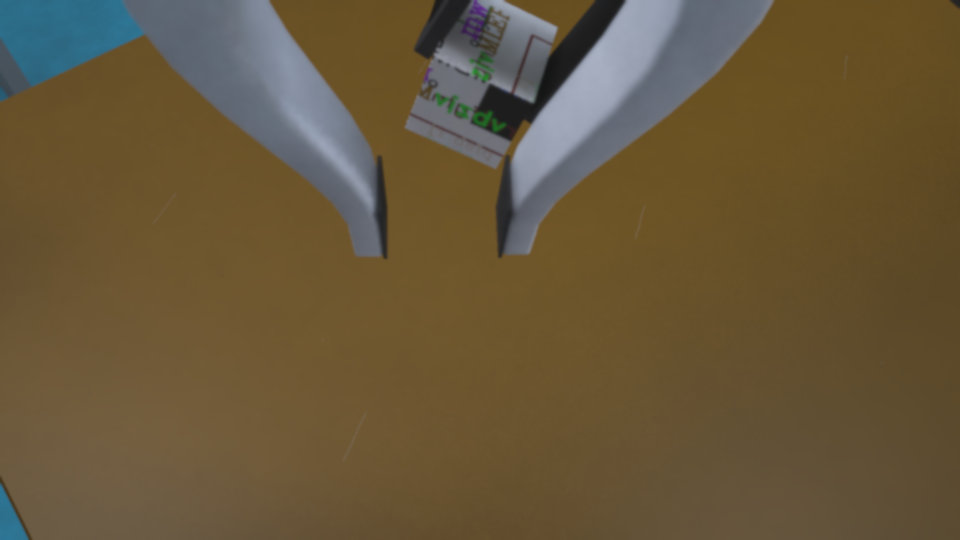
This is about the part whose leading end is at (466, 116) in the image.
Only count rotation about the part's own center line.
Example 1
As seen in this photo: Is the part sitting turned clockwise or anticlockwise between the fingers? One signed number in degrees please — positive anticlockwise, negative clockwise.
10
